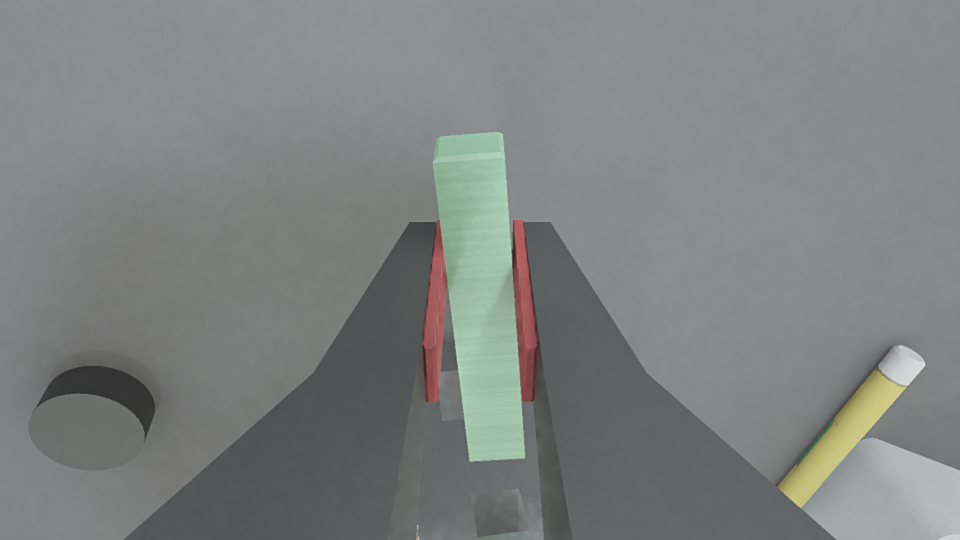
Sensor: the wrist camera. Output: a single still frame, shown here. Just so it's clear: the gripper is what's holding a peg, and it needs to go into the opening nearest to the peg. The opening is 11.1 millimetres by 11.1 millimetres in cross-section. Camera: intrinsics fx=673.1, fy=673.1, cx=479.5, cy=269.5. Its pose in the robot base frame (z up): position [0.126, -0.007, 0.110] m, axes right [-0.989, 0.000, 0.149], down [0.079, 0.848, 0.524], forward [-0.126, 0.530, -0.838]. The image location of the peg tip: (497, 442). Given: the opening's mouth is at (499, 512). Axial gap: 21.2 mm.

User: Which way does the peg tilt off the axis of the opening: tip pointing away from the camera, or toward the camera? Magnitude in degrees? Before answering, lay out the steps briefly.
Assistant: If it were straight, the peg would be seen about 44° from end-on
It's seen about 46° from end-on
Its tail end leans 46 - 44 = 2° away from the camera, so its tip points toward the camera
Final answer: toward, 2°

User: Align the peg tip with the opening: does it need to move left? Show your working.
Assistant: Tip at (497, 442), opening at (499, 512)
Gap along the axis ≈ 21.2 mm
Pushed straight in, it lands at (495, 512)
Its miss has a component of 3.3 px left
Scale that way ≈ 4.61 px/mm
Offset = 3.3 / 4.61 = 0.7 mm
Final answer: no

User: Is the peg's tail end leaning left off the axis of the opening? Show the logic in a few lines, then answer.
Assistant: Tip at (497, 442)
50 mm back along its center line: (475, 216)
If it were straight, that would be at (501, 220)
The difference has a component of 25.9 px left
At about 6.17 px/mm, that's 25.9 / 6.17 = 4.2 mm
Its tail end leans asin(4.2 / 50) = 5° that way, so its tip points right
Final answer: yes

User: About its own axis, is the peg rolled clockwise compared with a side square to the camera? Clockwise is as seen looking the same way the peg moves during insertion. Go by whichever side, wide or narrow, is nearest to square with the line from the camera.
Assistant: yes

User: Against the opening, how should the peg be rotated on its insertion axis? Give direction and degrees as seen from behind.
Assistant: Anticlockwise 9°

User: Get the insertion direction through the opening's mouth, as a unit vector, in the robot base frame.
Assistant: [0.00, 1.00, 0.00]

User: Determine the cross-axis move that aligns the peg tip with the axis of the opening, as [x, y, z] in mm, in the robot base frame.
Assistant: [-0.7, 0.0, 0.1]
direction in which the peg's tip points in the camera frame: [0.08, 0.87, 0.49]
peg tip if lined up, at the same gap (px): (500, 442)
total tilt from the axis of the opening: 5°
